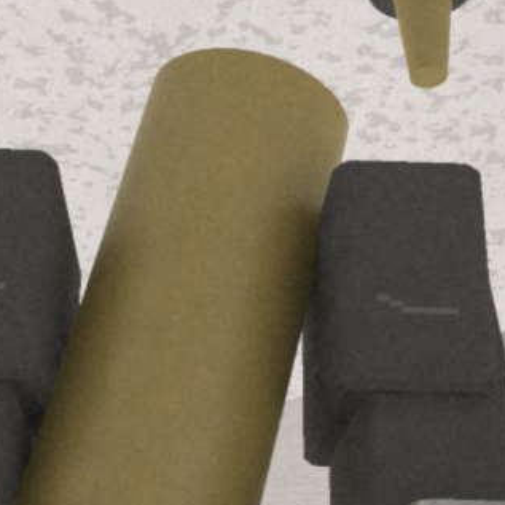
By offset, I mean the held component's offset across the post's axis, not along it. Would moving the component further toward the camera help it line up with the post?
No
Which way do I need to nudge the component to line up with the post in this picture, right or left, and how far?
Right, 14.4 mm
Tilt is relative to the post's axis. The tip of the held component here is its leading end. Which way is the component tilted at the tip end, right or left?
Right
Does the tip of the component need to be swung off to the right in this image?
No.
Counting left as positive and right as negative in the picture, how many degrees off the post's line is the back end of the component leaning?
13°
